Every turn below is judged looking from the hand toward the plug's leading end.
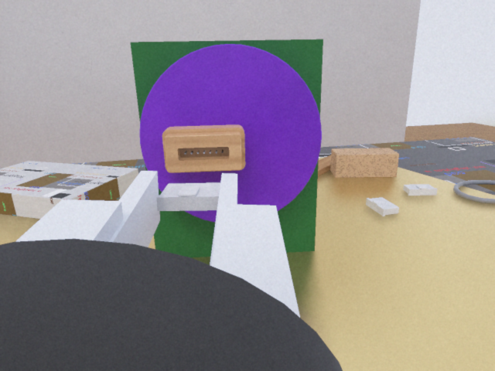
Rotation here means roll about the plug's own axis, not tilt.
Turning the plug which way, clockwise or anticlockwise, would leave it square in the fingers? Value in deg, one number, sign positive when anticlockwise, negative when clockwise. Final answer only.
-5
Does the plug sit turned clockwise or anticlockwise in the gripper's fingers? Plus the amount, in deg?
5° anticlockwise
